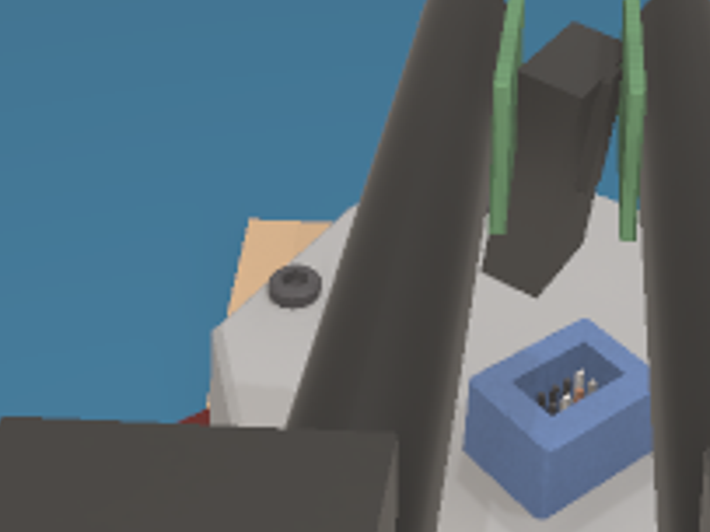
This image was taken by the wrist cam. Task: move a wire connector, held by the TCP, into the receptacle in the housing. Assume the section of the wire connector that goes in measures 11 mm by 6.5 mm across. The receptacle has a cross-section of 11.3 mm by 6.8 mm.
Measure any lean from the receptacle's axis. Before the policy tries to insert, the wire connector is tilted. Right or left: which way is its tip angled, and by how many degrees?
Left, 4.8 degrees

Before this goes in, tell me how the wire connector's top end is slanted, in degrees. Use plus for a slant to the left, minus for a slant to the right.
-4.8°

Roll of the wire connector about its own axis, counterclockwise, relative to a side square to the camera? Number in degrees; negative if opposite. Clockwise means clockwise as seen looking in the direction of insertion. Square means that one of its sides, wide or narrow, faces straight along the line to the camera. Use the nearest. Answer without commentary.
-19.4

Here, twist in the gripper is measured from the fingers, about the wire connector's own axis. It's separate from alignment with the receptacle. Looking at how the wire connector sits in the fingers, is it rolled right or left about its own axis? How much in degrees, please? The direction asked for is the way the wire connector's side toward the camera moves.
left, 24.5°

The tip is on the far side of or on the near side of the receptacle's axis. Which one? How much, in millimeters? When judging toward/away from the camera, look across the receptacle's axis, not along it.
near side, 5.9 mm

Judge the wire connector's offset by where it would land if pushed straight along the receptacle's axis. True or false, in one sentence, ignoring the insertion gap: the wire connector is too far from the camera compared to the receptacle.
False, it is not too far from the camera.

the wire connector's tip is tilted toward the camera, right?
no

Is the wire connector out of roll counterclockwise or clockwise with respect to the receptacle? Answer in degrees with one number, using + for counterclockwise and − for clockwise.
21.5

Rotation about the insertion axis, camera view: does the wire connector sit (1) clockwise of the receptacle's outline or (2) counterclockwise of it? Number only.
2
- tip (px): [532, 259]
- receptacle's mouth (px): [568, 377]
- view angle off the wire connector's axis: 52.0°
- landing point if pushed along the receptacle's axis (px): [515, 408]
